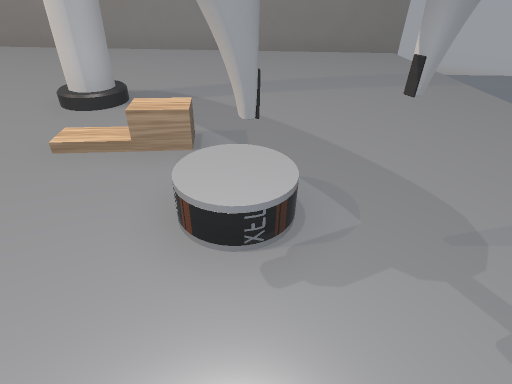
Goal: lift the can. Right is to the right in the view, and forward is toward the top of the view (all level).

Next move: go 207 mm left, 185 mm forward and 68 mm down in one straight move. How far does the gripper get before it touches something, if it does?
About 203 mm
